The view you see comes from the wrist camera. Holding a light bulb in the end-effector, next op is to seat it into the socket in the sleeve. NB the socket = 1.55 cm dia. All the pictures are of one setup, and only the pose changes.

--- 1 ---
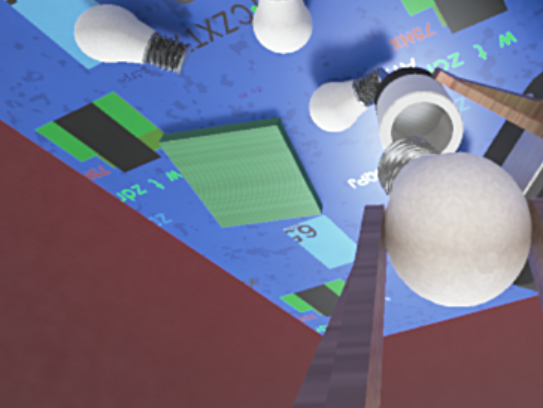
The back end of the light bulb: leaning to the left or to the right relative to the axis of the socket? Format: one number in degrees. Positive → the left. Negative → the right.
-10.0

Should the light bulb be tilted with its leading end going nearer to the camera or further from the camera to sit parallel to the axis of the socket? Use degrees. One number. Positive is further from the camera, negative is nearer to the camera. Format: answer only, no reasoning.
-4.8
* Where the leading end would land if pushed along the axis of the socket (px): (399, 136)

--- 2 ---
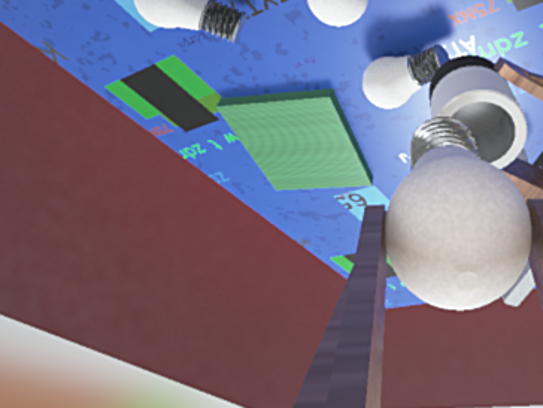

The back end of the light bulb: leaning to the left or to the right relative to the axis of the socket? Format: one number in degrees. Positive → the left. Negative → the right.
-1.7

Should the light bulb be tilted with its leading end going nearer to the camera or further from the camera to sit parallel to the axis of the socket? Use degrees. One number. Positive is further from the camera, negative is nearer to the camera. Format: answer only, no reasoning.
-2.1
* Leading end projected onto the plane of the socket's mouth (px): (440, 138)

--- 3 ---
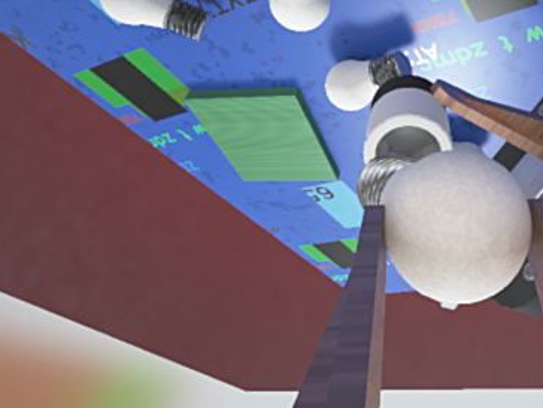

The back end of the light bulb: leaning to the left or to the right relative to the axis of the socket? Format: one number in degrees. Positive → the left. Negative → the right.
-24.0

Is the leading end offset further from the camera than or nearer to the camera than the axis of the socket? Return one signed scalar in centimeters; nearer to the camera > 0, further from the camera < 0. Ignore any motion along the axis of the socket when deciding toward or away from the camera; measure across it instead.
0.00

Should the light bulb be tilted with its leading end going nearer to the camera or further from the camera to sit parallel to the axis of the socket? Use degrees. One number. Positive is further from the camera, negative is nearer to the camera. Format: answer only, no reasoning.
-23.3
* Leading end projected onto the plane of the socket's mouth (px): (389, 154)

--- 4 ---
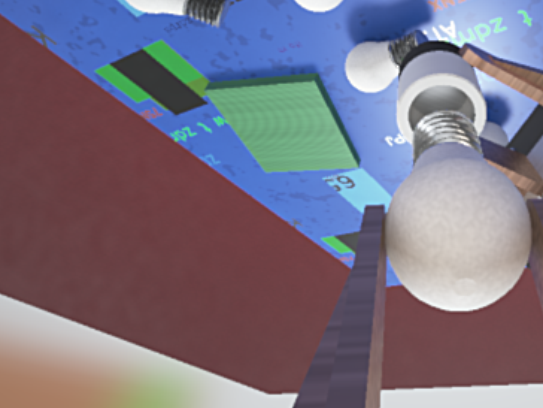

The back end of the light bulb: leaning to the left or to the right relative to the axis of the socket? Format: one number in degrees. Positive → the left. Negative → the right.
0.0

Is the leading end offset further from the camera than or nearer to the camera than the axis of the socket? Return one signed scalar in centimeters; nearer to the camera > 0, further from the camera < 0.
0.00

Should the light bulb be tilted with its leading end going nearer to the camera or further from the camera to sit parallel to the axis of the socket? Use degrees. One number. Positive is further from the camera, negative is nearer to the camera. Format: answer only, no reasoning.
0.0
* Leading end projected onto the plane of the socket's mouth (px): (441, 115)

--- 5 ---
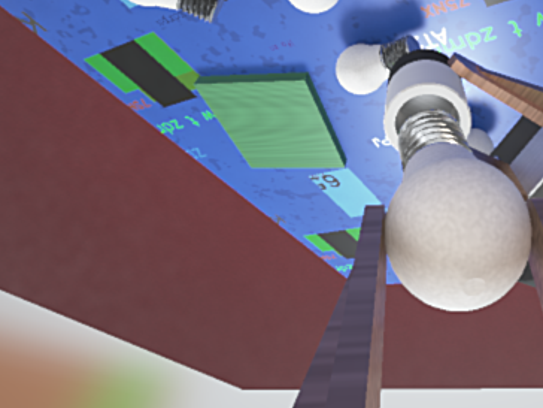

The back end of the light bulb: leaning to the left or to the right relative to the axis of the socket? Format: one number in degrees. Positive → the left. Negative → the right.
-6.3

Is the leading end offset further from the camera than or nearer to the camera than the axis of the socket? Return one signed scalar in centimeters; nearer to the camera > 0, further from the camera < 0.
0.33

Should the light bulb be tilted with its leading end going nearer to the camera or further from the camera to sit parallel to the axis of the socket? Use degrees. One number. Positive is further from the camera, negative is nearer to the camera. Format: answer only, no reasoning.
0.8
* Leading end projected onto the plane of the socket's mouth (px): (427, 111)

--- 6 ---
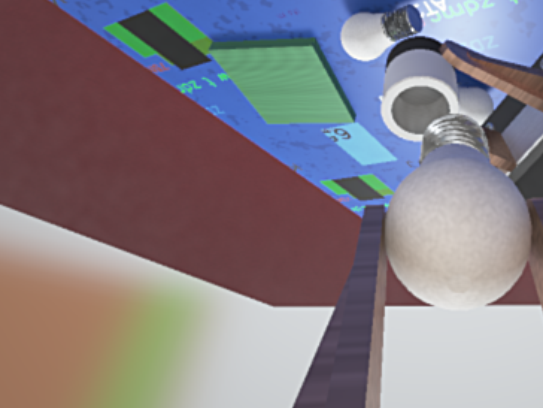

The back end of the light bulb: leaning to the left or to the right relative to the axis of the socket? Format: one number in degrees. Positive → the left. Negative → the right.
2.6

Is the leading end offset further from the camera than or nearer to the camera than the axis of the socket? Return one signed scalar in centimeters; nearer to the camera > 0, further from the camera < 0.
0.79

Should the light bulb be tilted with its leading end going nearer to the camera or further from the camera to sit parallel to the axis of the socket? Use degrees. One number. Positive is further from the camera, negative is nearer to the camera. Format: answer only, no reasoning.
-10.3
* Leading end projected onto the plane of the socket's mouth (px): (447, 83)

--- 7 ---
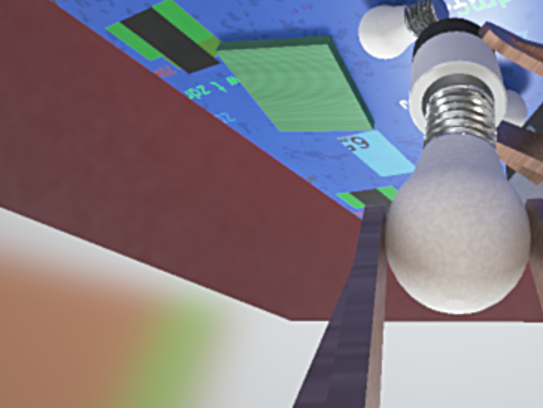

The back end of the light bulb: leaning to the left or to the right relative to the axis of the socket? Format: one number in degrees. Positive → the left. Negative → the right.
5.2

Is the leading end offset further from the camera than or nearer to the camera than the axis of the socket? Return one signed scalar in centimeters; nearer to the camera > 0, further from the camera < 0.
0.19

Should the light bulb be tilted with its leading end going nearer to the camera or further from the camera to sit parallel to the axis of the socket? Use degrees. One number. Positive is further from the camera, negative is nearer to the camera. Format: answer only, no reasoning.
10.1
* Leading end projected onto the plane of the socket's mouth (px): (460, 97)

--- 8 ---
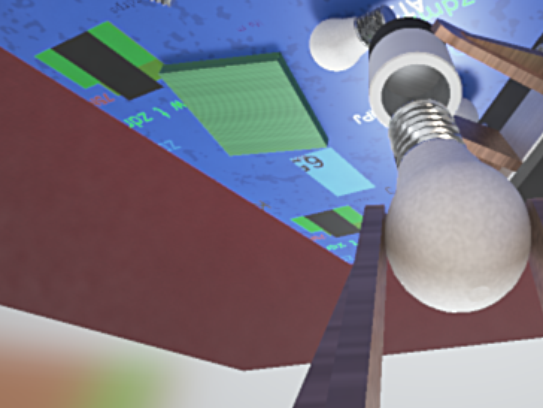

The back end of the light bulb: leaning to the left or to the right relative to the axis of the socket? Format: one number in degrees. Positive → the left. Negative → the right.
-5.0

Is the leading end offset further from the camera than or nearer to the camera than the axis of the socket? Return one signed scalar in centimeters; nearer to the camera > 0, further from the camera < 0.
-0.19

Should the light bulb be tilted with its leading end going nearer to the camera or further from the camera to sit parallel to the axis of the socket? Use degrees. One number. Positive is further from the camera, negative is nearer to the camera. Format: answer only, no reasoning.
4.8
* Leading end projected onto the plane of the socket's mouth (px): (415, 103)
